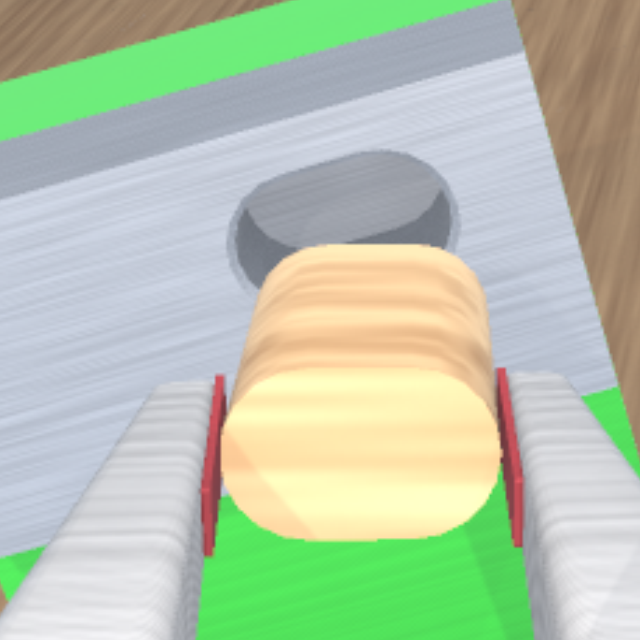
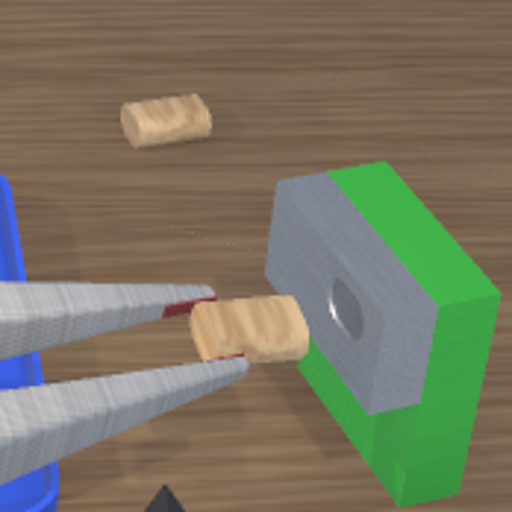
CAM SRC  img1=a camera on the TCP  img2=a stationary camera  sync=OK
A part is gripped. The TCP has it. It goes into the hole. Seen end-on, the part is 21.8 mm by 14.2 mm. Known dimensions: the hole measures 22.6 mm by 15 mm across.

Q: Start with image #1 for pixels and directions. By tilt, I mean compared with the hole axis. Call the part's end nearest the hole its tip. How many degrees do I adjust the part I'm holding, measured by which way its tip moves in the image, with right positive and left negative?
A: -2°
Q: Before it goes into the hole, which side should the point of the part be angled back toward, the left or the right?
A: It should be angled back toward the left.
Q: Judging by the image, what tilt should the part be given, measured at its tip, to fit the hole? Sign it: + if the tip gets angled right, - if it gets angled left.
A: -2°
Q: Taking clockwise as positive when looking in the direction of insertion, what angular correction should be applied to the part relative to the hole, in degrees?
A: -16°
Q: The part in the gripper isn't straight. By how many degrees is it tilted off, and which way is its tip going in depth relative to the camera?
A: 7°, tip away from the camera
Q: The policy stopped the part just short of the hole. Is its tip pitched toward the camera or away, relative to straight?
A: Its tip is pitched away from the camera.
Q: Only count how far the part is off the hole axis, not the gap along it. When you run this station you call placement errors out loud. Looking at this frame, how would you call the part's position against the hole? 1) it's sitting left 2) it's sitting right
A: 2
